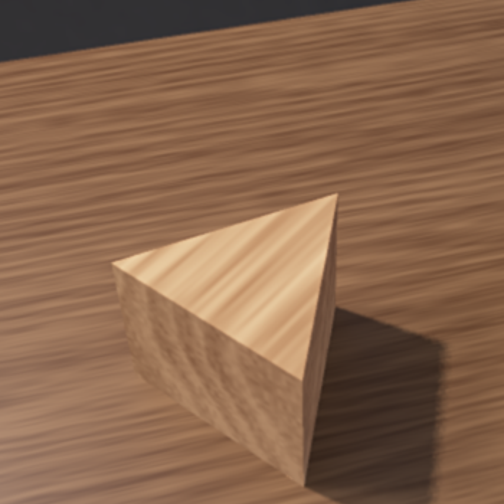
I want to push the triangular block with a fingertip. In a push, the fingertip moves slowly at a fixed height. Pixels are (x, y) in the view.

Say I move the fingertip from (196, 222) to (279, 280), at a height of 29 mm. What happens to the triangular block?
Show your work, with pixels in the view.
In the view, it goes mostly right.
The center of mass is at (254, 332). Projected to the push's height, it's at (253, 313).
The push's line passes above the center of mass.
Pushing right, above the center of mass, turns it clockwise.
Answer: It slides, and turns clockwise by about 40° (seen from above).
